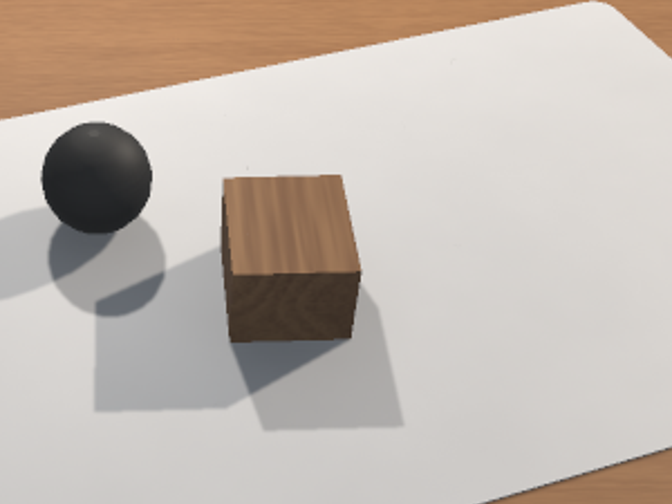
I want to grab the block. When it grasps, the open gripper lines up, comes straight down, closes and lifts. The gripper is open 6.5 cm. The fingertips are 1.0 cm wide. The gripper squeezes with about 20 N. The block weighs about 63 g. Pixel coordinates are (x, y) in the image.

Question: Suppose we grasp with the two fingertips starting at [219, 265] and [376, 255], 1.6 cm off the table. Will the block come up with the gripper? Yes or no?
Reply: Yes
